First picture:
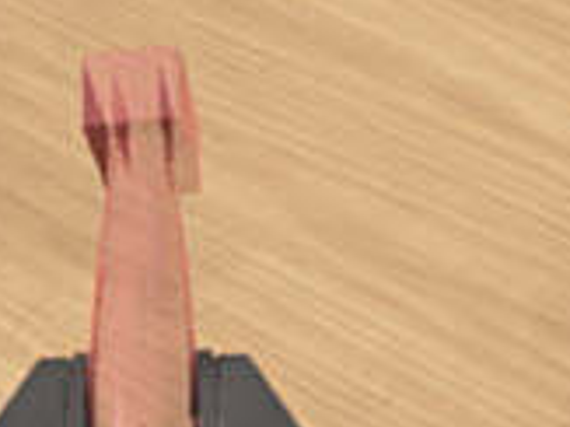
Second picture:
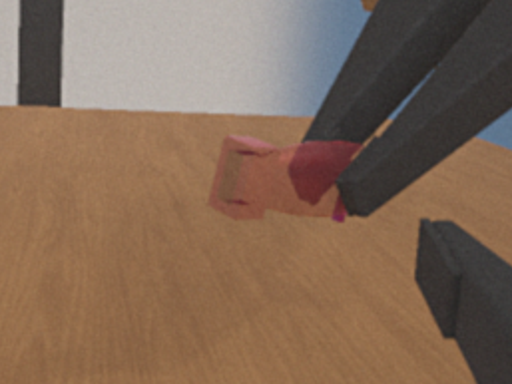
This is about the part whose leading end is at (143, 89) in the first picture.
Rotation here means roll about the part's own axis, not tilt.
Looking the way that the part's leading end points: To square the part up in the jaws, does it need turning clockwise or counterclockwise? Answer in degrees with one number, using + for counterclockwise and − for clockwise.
-7

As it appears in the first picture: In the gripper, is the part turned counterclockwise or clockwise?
counterclockwise

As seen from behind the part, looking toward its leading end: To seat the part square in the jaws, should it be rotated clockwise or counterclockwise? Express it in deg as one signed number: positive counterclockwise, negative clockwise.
-7

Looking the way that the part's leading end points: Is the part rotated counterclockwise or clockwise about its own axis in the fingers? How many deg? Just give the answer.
counterclockwise, 7 degrees
